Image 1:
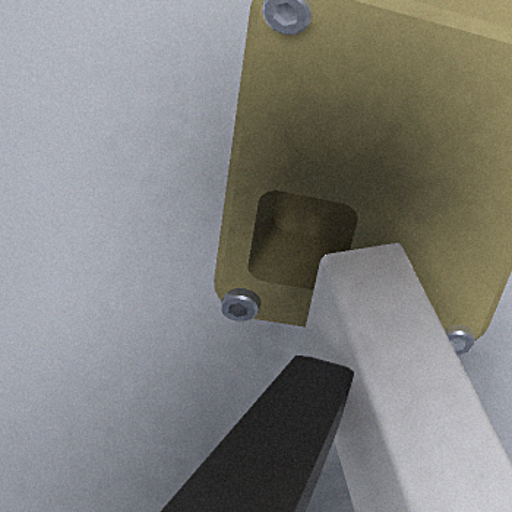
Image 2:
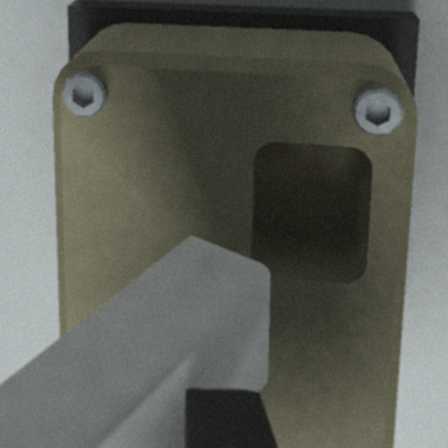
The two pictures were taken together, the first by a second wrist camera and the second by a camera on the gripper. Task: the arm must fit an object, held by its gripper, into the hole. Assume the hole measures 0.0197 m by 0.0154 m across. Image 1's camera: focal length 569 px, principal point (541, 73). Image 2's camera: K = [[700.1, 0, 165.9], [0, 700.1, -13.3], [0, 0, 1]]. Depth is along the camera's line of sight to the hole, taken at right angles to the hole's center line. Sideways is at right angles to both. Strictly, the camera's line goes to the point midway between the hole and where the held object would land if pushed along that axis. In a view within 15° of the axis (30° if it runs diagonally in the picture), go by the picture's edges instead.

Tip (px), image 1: (352, 288)
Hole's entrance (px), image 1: (302, 243)
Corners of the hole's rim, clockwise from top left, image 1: (260, 186), (360, 207), (338, 294), (245, 278)
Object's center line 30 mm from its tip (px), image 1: (433, 496)
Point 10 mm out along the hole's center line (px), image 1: (282, 290)
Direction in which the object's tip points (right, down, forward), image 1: [-0.52, -0.48, 0.71]
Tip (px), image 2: (228, 307)
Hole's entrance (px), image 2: (310, 213)
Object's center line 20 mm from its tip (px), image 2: (118, 416)
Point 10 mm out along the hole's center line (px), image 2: (313, 255)
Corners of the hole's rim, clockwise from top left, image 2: (253, 140), (374, 148), (365, 285), (250, 274)
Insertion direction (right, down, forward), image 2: [0.16, -0.19, 0.97]
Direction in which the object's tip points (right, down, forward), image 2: [0.60, -0.18, 0.78]
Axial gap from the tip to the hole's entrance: 13.0 mm
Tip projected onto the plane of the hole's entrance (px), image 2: (235, 248)
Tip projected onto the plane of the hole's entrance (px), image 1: (369, 227)
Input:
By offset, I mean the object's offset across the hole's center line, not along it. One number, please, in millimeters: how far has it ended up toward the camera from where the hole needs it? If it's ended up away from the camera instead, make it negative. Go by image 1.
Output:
+6.8 mm
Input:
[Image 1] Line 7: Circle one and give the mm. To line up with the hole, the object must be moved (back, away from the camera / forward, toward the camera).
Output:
Back, away from the camera, 6.8 mm
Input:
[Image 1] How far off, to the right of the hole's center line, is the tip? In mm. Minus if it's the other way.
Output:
9.3
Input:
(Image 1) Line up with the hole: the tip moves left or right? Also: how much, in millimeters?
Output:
Left, 9.3 mm
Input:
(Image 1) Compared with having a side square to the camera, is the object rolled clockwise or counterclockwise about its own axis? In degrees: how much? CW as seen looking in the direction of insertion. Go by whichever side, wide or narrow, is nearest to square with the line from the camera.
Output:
Clockwise, 24 degrees
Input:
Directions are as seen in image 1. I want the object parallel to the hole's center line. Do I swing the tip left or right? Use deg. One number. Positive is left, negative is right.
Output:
-28
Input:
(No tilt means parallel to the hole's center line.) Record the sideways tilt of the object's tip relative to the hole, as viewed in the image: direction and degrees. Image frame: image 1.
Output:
Left, 28°
